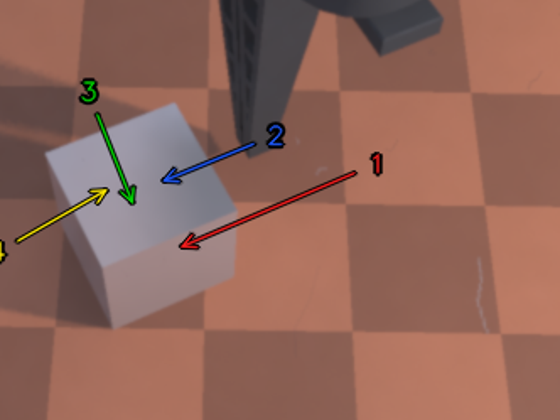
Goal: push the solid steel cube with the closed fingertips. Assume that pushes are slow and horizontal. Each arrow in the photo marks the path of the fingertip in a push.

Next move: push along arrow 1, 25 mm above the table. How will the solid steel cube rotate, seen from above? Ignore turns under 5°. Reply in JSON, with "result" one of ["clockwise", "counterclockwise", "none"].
{"result": "clockwise"}
